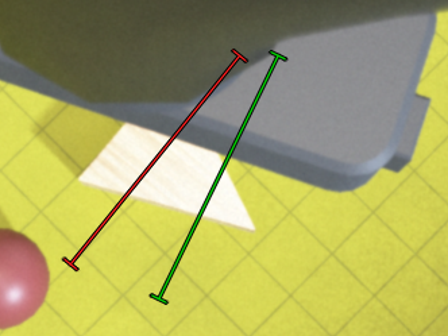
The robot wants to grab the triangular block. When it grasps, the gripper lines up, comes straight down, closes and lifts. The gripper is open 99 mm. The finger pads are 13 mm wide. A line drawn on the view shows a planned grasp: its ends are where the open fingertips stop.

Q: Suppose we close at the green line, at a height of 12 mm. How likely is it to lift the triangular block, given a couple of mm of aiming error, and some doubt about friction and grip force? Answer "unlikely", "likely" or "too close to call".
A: likely
